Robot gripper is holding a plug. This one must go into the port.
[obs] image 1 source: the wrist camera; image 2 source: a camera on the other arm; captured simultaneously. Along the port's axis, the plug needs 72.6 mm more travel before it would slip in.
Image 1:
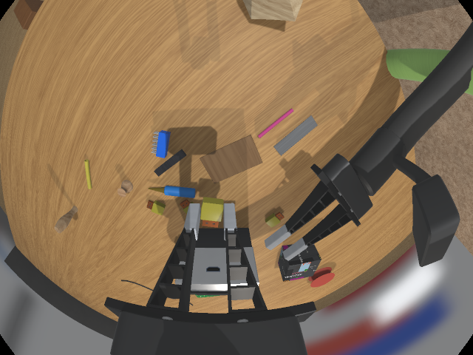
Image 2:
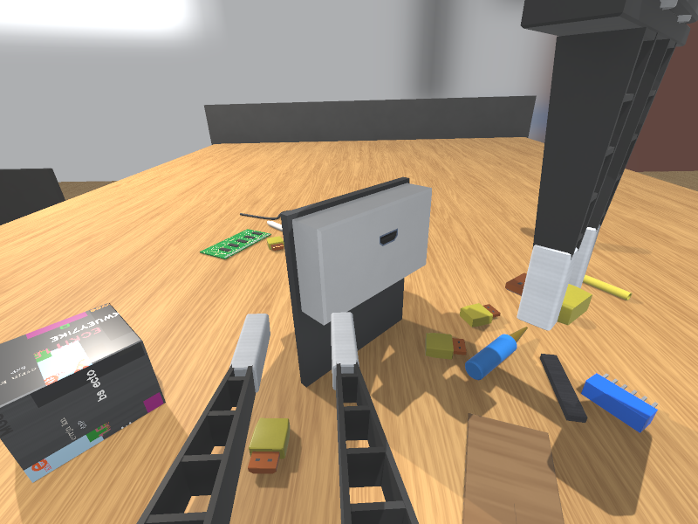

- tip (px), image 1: (210, 225)
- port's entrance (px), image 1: (213, 269)
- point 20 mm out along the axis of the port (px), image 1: (212, 259)
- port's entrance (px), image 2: (388, 237)
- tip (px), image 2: (513, 281)
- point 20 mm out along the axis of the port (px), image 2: (417, 247)
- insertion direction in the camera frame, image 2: [-0.70, -0.30, 0.64]
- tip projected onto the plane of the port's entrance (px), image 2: (387, 238)
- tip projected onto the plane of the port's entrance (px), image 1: (214, 269)
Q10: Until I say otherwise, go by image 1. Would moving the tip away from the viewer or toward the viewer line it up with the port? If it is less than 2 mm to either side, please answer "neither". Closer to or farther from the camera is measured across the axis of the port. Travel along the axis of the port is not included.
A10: neither
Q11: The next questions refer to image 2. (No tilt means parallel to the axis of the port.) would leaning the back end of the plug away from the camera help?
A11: yes
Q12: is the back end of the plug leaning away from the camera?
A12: no
